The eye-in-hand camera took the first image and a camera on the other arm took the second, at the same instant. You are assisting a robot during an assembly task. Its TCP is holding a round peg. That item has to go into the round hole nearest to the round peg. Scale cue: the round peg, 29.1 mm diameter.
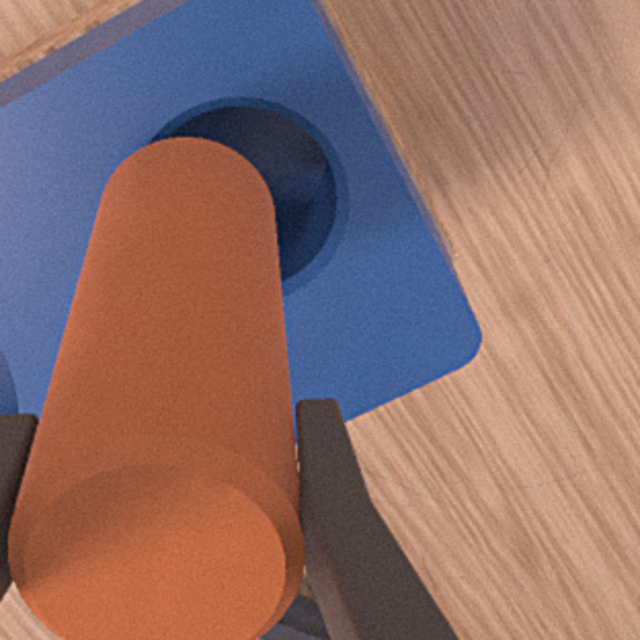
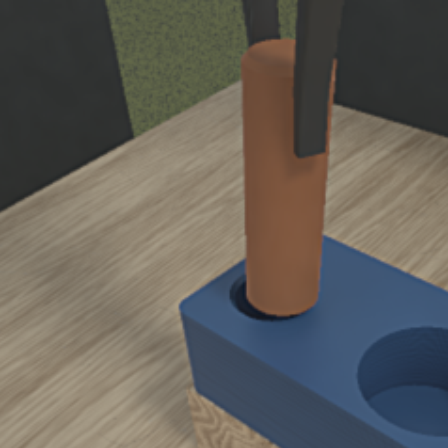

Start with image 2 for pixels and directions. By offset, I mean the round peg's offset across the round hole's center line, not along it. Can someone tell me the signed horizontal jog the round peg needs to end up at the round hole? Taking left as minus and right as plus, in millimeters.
-3.5 mm
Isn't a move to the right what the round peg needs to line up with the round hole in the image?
No
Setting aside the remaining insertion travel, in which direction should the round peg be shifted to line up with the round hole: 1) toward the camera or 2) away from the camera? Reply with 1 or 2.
2
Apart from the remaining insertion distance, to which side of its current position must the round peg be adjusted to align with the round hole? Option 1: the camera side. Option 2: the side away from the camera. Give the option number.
2
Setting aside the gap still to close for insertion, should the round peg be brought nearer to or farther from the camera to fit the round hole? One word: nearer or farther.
farther
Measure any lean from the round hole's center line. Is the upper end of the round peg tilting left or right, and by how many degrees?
Right, 3 degrees
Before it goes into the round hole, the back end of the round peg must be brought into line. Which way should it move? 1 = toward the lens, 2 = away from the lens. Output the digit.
1
